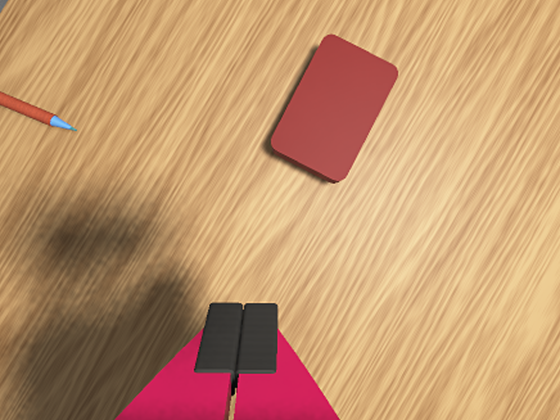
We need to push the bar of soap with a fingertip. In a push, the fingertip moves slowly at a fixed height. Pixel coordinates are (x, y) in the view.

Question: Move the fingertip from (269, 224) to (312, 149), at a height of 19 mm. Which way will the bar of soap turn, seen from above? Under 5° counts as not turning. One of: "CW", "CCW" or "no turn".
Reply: no turn
